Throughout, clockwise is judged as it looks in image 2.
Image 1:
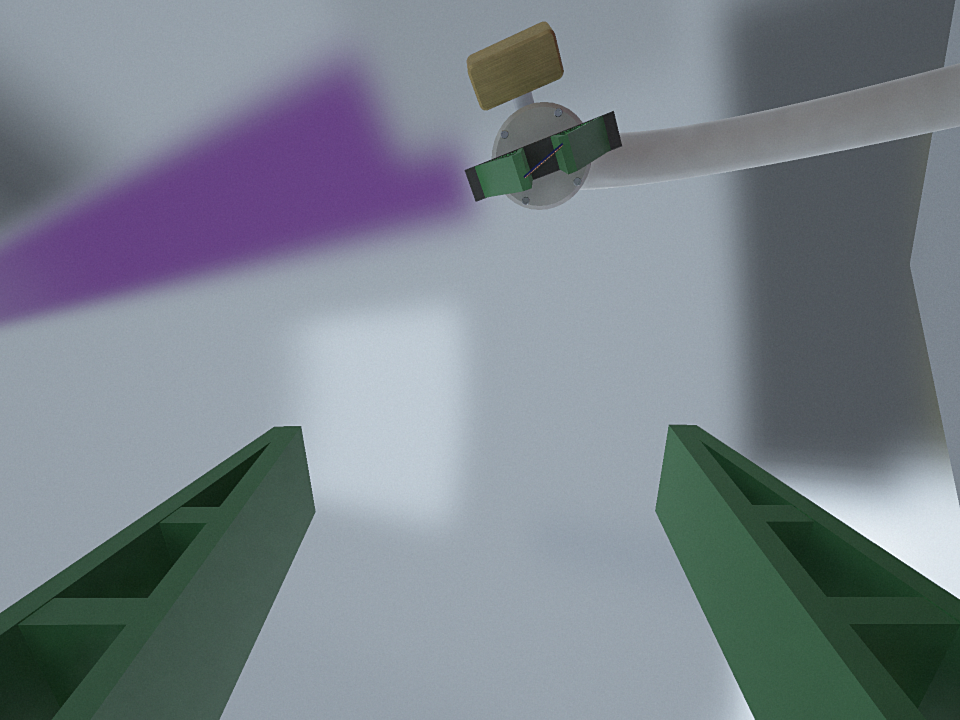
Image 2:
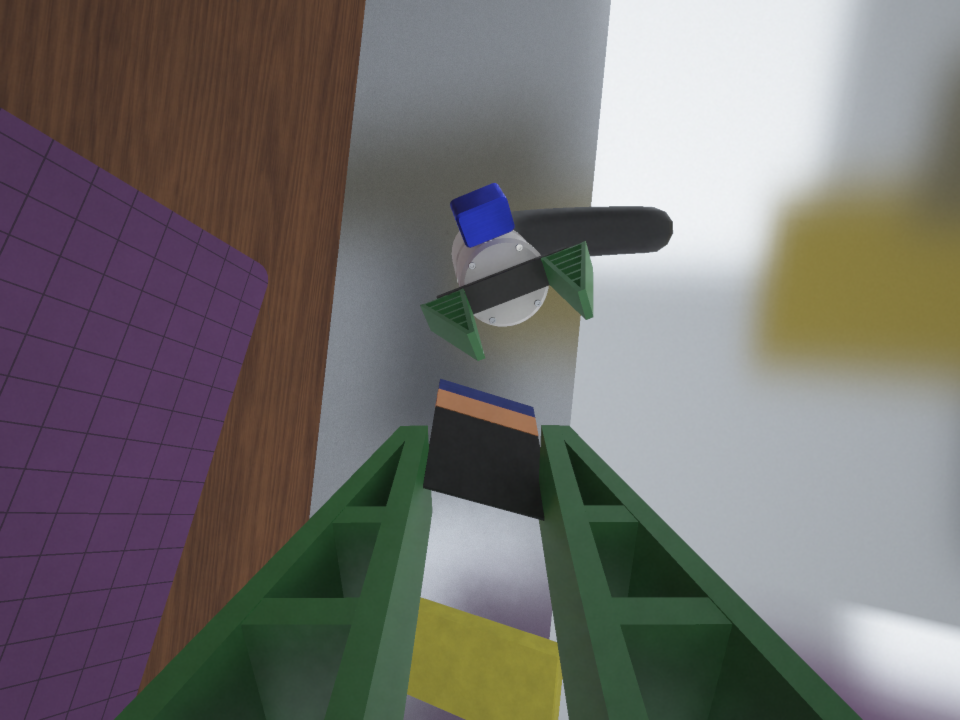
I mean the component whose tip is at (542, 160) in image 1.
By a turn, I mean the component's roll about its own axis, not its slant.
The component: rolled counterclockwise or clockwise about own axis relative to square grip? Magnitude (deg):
Clockwise, 20 deg
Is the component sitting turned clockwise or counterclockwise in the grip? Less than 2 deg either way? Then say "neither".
Clockwise
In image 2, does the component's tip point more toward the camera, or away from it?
Away
